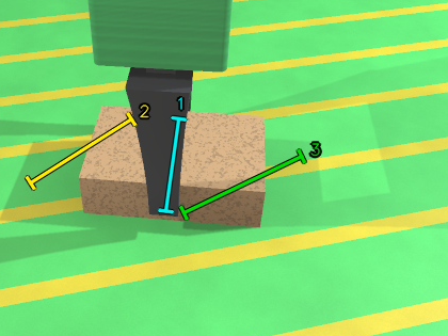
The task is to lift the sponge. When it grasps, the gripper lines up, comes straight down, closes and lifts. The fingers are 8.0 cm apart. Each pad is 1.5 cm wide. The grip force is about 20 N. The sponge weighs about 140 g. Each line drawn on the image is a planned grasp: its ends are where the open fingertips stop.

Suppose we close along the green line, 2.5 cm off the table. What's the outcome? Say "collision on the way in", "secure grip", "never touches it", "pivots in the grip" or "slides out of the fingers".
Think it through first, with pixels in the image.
Open fingertips: (183, 212) and (301, 156)
Way in: clear.
The fingers overlap it by 0.3 cm from their tips.
They meet a corner or a slope.
That's too steep for friction to hold.
Answer: slides out of the fingers
